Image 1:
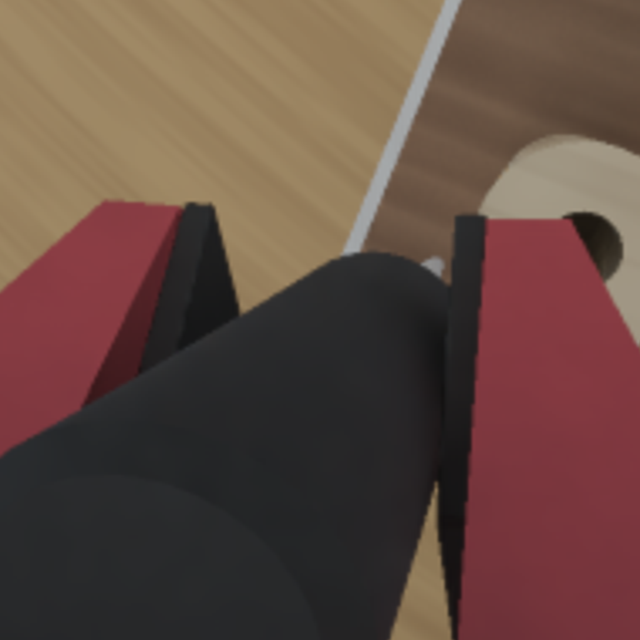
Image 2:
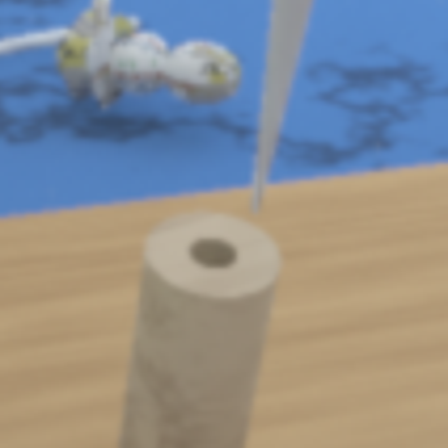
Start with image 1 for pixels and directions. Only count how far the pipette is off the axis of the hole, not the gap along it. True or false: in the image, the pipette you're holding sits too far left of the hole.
True

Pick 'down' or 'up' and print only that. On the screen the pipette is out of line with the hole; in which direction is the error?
down

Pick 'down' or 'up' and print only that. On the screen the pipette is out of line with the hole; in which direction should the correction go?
up
